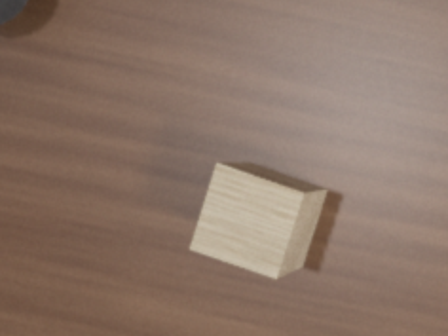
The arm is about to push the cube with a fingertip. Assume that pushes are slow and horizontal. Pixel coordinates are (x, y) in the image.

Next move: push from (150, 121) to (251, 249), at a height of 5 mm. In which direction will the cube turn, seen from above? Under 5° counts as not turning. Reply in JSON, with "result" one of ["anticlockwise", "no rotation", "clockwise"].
{"result": "anticlockwise"}
